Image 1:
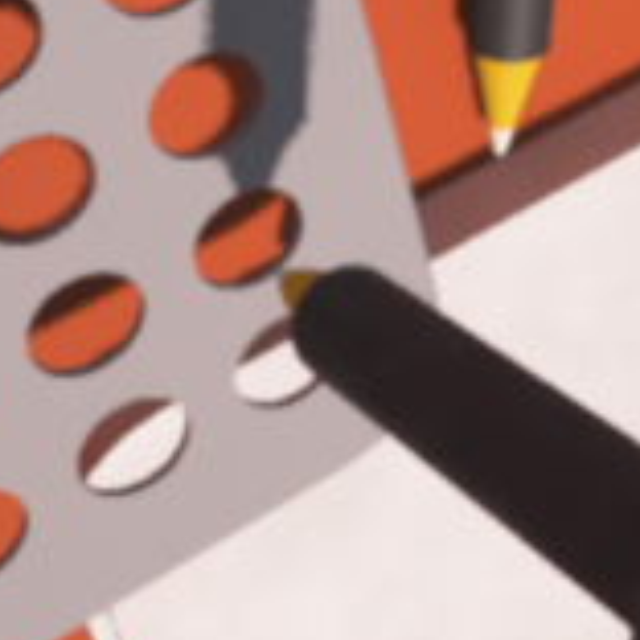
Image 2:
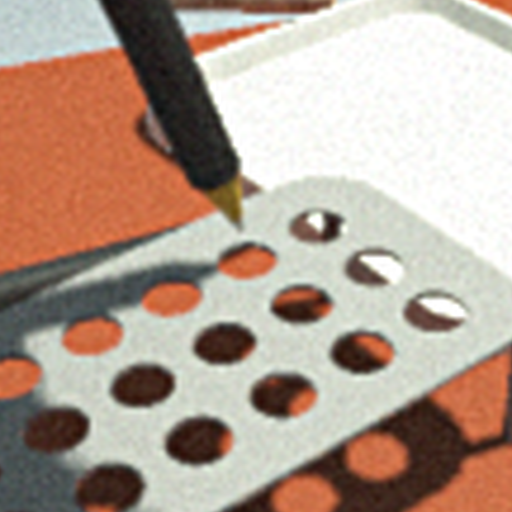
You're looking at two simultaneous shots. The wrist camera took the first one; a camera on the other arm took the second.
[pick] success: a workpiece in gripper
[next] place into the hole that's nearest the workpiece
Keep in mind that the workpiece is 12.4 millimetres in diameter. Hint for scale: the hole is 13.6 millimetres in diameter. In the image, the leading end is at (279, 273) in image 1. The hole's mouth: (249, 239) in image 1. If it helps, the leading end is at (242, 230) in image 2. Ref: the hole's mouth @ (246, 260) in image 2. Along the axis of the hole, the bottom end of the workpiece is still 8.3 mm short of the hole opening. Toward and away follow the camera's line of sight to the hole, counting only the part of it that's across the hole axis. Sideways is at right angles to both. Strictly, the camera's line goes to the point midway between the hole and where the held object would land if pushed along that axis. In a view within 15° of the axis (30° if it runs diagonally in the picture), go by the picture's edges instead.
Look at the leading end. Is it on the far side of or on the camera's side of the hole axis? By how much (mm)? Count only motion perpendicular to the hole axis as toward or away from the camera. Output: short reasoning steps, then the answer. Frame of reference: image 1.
Image 1: leading end at (279, 273), hole at (249, 239)
Image 2: leading end at (242, 230), hole at (246, 260)
Let g be the gap along the axis, d the offset away from image 1's camera, and s the offset to the right in image 1
s ≈ 0.2 mm
In image 1 it looks 5.2 mm out along the axis: 0.66 g + 0.75 d = 5.2
In image 2 it looks -0.5 mm across the axis (right is positive): 0.67 d - 0.75 s = -0.5
Solving: g = 8.5 mm, d = -0.5 mm
Answer: 0.5 mm to the camera's side

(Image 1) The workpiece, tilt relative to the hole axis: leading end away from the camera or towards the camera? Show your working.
Leading end at (279, 273)
50 mm back along its center line: (485, 423)
If it were straight, that would be at (503, 556)
The difference has a component of 92.9 px towards the camera
At about 6.89 px/mm, that's 92.9 / 6.89 = 13.5 mm
Its tail end leans asin(13.5 / 50) = 16° that way, so its leading end points away from the camera
Answer: Away
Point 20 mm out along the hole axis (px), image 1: (325, 335)
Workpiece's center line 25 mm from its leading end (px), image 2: (202, 147)
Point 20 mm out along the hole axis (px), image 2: (241, 185)
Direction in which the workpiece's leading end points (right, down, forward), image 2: [0.29, 0.64, 0.71]
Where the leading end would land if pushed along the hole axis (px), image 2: (244, 261)
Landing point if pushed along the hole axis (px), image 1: (249, 235)
